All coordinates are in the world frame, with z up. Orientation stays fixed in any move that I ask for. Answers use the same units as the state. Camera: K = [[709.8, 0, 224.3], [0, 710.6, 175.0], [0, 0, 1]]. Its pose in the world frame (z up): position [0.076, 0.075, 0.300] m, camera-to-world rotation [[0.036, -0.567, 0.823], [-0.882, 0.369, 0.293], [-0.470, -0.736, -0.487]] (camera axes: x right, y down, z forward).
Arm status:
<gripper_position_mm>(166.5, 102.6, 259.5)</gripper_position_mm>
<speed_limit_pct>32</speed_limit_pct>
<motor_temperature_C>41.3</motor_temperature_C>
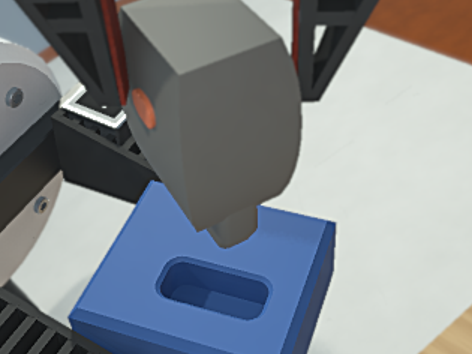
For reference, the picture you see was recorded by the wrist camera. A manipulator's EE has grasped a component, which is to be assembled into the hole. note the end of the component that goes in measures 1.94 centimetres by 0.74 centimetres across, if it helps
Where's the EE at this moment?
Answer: (166.5, 102.6, 259.5)

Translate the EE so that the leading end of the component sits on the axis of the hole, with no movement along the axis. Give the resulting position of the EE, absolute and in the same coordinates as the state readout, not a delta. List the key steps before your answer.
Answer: Now at (166.5, 102.6, 259.5)
Move by (1.5, 1.9, 1.2)
x: 166.5 + 1.5 = 168.0
y: 102.6 + 1.9 = 104.5
z: 259.5 + 1.2 = 260.7
=> (168.0, 104.5, 260.7)
